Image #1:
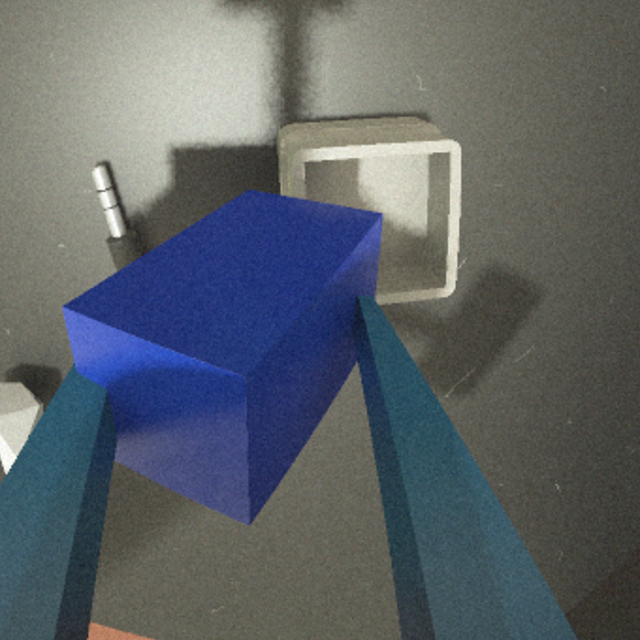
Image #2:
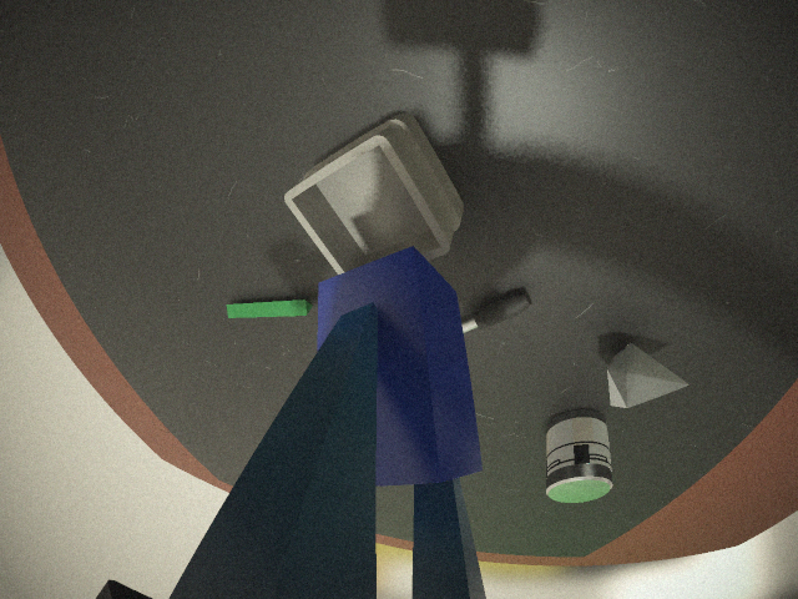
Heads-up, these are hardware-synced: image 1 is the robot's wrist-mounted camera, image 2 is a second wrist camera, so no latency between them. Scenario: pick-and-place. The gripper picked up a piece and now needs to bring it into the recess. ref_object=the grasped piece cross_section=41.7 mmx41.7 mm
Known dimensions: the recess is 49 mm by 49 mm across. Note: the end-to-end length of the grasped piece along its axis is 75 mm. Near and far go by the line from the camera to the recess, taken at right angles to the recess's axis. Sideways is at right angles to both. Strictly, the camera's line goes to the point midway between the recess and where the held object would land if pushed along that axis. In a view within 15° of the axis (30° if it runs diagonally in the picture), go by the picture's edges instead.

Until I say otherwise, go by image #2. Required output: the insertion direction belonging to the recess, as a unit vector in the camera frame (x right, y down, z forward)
[0.24, -0.62, 0.75]
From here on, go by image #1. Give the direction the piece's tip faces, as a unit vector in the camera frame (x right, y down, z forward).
[0.50, -0.33, 0.80]
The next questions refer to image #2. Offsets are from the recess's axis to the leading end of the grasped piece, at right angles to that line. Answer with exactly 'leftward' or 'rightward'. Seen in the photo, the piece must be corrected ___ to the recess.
leftward
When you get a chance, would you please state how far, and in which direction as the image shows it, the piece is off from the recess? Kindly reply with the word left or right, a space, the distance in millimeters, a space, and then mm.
right 23.7 mm
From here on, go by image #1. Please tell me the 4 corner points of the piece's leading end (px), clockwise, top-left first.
(248, 189), (383, 213), (370, 339), (251, 307)
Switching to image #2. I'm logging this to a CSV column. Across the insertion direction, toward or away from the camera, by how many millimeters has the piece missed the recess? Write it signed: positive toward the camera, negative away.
-10.4
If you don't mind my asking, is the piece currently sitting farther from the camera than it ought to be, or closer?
farther
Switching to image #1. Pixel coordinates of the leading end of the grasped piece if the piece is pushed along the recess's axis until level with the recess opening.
(304, 245)
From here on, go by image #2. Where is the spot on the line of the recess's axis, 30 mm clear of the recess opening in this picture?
(336, 258)
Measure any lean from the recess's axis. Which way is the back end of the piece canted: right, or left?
It's canted right.
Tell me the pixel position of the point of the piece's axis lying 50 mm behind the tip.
(401, 410)
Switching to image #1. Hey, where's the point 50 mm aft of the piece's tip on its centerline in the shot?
(223, 356)
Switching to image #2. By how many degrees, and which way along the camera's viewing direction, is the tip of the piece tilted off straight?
15° toward the camera
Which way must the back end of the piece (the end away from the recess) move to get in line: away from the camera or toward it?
Toward it
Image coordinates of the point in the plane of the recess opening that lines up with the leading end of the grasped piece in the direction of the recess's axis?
(400, 265)
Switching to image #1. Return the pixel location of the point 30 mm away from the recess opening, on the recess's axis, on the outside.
(405, 263)
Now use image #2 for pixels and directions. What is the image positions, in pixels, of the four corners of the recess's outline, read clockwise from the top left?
(291, 199), (379, 144), (440, 246), (351, 282)
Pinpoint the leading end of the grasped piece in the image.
(391, 287)
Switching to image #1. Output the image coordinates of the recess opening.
(380, 228)
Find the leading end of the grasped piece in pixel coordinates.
(310, 265)
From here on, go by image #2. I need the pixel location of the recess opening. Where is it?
(363, 221)
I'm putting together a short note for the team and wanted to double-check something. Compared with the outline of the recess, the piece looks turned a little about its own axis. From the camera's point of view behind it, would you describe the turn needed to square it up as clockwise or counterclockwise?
Counterclockwise
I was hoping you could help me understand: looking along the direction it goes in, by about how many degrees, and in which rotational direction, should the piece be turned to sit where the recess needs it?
5° counterclockwise
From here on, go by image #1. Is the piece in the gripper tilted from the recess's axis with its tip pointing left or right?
right
